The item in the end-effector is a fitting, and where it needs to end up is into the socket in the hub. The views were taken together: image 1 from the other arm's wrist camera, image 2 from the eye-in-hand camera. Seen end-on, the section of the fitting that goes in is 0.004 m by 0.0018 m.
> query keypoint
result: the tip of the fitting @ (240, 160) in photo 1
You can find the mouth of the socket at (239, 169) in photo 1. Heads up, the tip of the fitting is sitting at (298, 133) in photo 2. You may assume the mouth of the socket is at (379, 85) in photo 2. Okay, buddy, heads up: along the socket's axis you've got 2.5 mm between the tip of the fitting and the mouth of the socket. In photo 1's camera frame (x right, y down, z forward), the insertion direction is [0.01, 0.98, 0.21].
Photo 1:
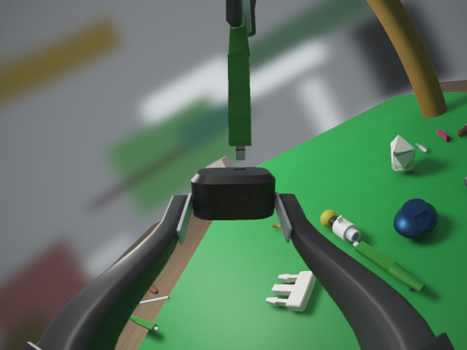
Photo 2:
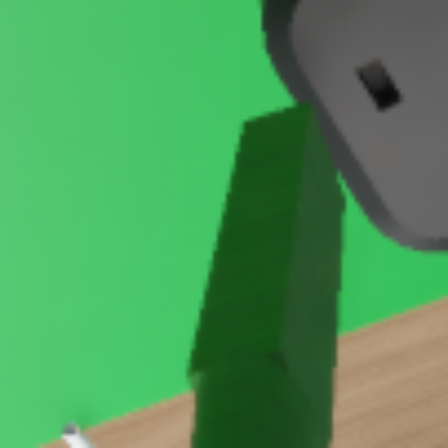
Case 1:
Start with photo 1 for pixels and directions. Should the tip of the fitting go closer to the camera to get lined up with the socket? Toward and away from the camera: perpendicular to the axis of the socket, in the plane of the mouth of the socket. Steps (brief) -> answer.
Photo 1: tip at (240, 160), socket at (239, 169)
Photo 2: tip at (298, 133), socket at (379, 85)
Let g be the gap along the axis, d the offset away from photo 1's camera, and s the offset to the right in photo 1
s ≈ 0.3 mm
In photo 1 it looks 4.0 mm out along the axis: 0.98 g + 0.18 d = 4.0
In photo 2 it looks -8.1 mm across the axis (right is positive): -0.99 d - 0.16 s = -8.1
Solving: g = 2.6 mm, d = 8.1 mm
Answer: Yes

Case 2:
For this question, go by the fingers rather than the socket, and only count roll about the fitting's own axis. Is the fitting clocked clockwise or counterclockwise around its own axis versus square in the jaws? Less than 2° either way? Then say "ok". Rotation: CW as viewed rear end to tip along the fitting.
Counterclockwise

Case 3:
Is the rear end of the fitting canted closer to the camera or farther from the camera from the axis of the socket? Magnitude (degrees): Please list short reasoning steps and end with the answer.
Tip at (240, 160)
50 mm back along its center line: (238, 54)
If it were straight, that would be at (239, 50)
The difference has a component of 4.1 px farther from the camera
At about 0.77 px/mm, that's 4.1 / 0.77 = 5.3 mm
Its rear end leans asin(5.3 / 50) = 6° that way, so its tip points closer to the camera
Answer: Farther, 6°

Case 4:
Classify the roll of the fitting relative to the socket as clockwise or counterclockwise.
Clockwise

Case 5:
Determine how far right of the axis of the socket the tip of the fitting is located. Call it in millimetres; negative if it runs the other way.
0.3

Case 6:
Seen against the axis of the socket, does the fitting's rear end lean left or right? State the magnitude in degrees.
0°
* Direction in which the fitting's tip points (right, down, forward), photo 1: [0.02, 0.99, 0.10]
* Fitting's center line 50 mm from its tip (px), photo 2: (257, 433)
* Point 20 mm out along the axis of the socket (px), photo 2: (403, 156)
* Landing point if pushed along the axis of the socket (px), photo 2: (297, 124)
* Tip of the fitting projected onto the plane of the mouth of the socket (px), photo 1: (240, 165)

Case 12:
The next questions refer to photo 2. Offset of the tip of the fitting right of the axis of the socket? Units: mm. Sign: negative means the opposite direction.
-8.0
